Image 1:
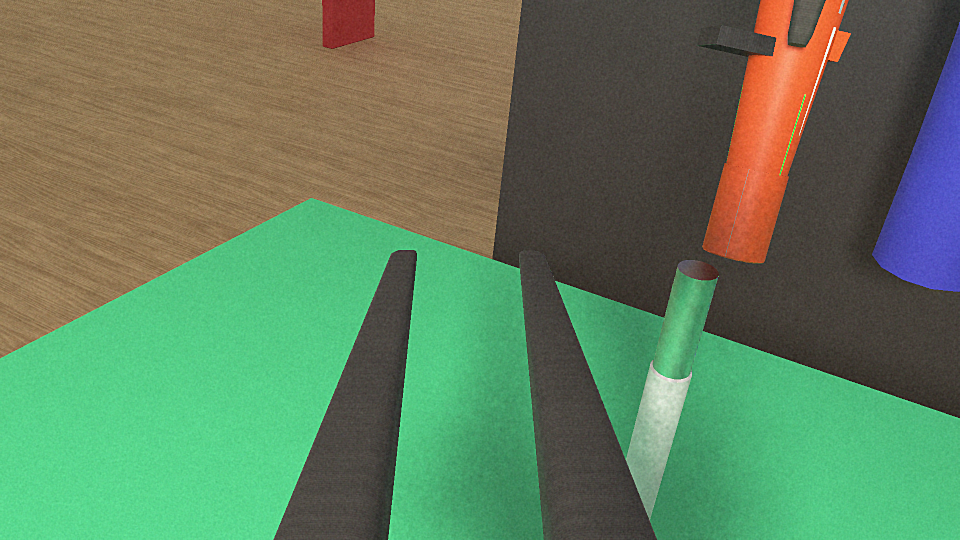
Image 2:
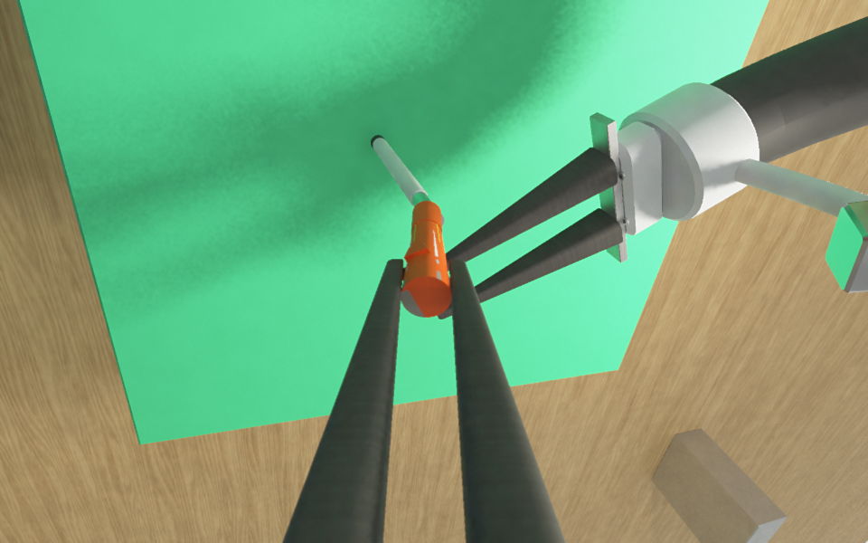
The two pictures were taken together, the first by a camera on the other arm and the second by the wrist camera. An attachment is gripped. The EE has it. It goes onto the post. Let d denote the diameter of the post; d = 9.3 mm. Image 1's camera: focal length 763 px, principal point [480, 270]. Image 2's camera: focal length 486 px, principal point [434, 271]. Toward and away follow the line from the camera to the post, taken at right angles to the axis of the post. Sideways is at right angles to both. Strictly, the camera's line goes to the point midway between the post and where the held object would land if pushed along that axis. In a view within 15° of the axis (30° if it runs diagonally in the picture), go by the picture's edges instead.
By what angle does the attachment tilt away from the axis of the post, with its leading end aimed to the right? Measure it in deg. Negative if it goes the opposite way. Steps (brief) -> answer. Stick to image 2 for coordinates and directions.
Leading end at [426, 213]
50 mm back along its center line: [426, 270]
If it were straight, that would be at [464, 266]
The difference has a component of 32.8 px to the left
At about 2.53 px/mm, that's 32.8 / 2.53 = 13.0 mm
Its rear end leans asin(13.0 / 50) = 15° that way, so its leading end points to the right
Final answer: 15

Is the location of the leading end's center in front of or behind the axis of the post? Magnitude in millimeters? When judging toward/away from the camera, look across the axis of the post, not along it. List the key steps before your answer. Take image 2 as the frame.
Image 2: leading end at [426, 213], post at [435, 221]
Image 1: leading end at [732, 255], post at [698, 270]
Let g be the gap along the axis, d the offset away from image 2's camera, and s the offset to the right in image 2
s ≈ -1.3 mm
In image 2 it looks -5.5 mm out along the axis: 0.53 g + 0.85 d = -5.5
In image 1 it looks 5.2 mm out along the axis: 0.89 g - 0.24 d - 0.39 s = 5.2
Solving: g = 3.0 mm, d = -8.4 mm
Final answer: 8.4 mm in front
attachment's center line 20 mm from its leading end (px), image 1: [756, 169]
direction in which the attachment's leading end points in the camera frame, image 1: [-0.19, 0.96, 0.23]
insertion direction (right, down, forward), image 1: [-0.09, 0.86, 0.50]
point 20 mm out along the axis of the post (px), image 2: [449, 240]
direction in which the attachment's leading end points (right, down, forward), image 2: [-0.01, -0.54, 0.84]
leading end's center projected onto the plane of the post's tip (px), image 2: [424, 211]
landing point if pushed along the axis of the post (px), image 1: [729, 266]

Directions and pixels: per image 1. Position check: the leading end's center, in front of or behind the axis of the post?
behind

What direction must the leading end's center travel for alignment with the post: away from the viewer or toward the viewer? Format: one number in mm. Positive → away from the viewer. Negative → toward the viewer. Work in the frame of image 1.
-5.7
